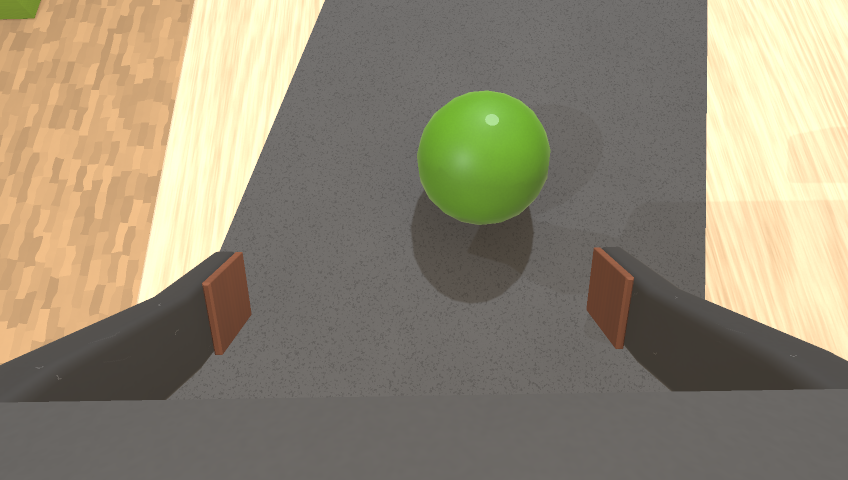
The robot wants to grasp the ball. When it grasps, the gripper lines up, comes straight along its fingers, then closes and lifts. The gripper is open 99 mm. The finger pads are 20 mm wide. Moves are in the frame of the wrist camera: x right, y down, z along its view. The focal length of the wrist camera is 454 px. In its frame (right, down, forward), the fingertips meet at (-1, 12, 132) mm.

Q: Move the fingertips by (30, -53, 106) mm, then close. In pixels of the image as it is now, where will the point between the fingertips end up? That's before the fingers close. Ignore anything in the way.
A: (477, 161)

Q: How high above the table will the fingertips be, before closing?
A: 15 mm

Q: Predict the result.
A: It's held firmly, and lifts cleanly.
